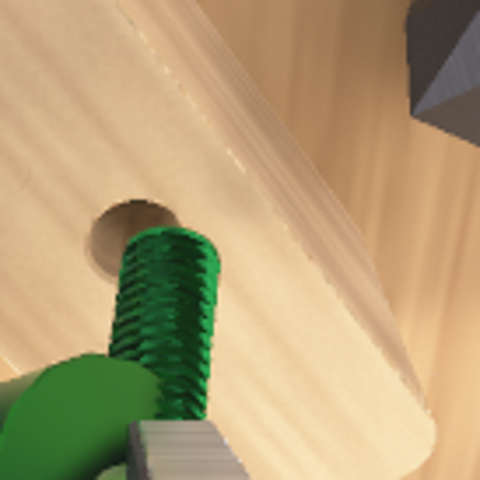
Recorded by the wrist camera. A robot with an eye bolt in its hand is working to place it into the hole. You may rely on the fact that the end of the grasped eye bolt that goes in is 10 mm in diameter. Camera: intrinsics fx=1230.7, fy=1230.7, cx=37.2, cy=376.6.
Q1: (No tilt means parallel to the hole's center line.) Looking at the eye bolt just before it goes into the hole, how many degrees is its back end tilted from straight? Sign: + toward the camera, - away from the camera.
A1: -15°
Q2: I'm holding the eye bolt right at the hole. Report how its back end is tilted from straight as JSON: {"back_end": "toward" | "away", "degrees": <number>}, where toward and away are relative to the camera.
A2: {"back_end": "away", "degrees": 15}
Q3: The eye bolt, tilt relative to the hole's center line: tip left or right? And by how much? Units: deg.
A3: right, 12°
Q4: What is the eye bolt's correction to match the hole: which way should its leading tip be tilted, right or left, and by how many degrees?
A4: Left, 12 degrees
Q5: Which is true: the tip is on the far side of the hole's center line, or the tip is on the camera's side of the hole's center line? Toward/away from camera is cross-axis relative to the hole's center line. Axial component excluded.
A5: camera's side
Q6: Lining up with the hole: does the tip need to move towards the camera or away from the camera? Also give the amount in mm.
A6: away, 3.9 mm
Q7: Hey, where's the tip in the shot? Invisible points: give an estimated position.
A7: (171,256)
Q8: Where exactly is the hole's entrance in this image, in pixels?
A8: (136,244)
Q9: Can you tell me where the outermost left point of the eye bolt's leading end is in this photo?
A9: (124,256)
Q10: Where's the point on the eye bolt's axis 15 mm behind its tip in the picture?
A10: (156,378)
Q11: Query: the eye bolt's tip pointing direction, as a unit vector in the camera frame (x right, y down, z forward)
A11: [0.16, -0.81, 0.57]
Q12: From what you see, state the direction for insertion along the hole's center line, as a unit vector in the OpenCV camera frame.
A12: [0.00, -0.62, 0.78]
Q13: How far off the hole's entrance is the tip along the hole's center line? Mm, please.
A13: 9.3 mm
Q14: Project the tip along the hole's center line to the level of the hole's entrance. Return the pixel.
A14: (164,208)
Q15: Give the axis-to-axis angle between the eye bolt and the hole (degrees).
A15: 19°
